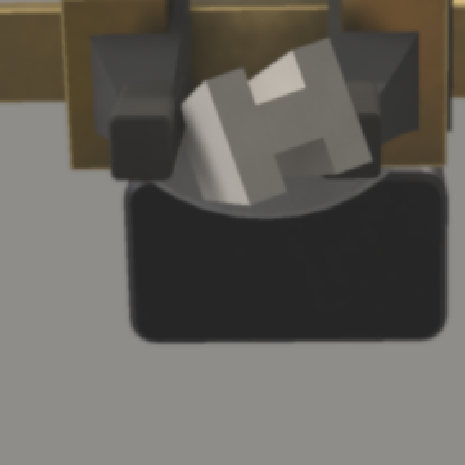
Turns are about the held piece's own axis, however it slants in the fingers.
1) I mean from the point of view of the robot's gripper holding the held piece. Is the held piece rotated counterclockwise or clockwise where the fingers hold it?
Clockwise
